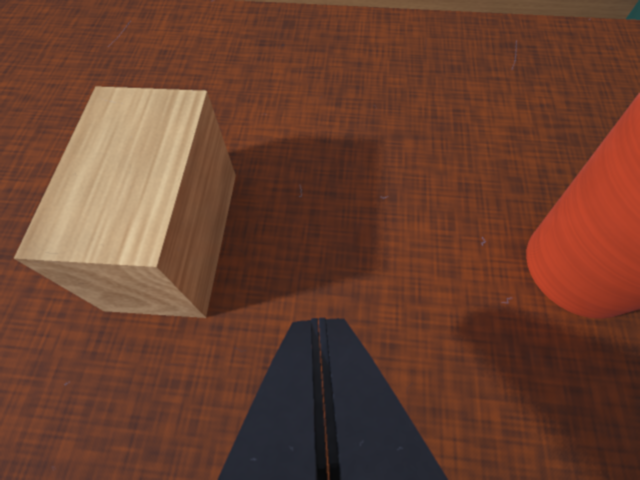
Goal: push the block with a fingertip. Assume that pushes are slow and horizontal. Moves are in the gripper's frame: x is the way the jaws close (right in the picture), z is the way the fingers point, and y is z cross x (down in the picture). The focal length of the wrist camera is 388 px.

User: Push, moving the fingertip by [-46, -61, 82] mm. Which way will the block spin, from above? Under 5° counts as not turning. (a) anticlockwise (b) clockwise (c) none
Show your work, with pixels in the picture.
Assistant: The push goes from [318, 329] to [181, 71].
In the picture, it goes mostly up.
The center of mass is at [152, 206]. Projected to the push's height, it's at [131, 178].
The push's line passes right of the center of mass.
Pushing up, right of the center of mass, turns it counterclockwise.
Answer: a
